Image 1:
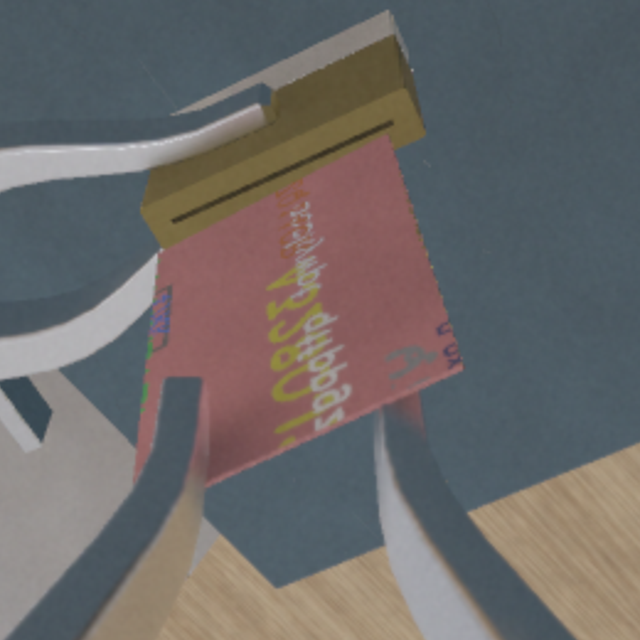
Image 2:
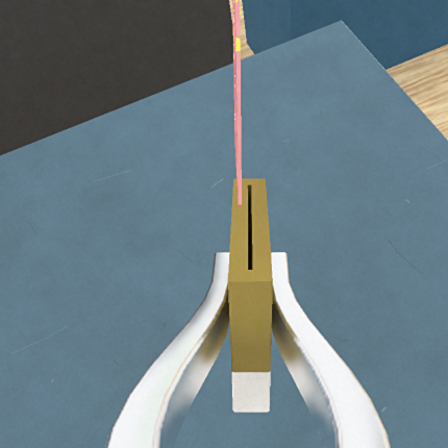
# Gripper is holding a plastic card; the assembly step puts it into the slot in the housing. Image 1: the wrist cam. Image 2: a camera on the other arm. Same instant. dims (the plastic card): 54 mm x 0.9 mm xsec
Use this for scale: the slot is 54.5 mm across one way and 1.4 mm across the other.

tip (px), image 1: (270, 196)
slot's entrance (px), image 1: (279, 173)
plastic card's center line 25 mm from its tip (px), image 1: (274, 251)
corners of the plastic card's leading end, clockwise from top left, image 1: (163, 250), (381, 136), (383, 139), (165, 253)
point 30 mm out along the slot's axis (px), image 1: (276, 236)
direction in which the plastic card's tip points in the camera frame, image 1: [-0.02, -0.54, 0.84]
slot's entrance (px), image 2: (249, 221)
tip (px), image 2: (237, 168)
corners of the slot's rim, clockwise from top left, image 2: (247, 185), (251, 185), (252, 267), (247, 267)
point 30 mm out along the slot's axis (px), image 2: (249, 132)
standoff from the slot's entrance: 18.5 mm
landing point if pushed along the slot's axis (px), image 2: (238, 221)
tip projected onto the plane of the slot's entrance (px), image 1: (272, 159)

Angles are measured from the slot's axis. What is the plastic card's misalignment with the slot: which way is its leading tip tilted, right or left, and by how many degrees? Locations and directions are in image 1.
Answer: Left, 3.3 degrees

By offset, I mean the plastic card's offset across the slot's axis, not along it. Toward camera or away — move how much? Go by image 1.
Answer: 3.2 mm away from the camera.

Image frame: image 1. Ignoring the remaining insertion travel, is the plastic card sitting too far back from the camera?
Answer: No.

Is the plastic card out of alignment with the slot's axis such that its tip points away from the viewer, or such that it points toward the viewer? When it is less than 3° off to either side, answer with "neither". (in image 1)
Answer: neither

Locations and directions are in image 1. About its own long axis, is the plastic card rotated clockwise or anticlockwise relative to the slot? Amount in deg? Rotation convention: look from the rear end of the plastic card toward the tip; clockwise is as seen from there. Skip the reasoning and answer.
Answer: 2.2° anticlockwise

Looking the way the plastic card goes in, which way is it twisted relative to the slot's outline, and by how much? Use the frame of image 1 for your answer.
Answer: Counterclockwise, 2.2°

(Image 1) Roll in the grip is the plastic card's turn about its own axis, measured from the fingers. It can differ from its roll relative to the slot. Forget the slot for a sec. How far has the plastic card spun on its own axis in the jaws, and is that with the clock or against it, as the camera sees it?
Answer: 27.6 degrees against the clock

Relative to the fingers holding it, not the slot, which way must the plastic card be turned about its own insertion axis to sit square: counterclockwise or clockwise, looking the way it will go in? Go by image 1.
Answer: Clockwise

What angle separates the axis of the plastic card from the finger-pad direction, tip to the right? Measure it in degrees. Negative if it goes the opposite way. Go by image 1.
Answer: -3.0

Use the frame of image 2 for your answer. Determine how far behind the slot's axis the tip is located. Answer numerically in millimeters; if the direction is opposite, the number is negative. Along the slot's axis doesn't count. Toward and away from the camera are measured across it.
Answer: 0.2
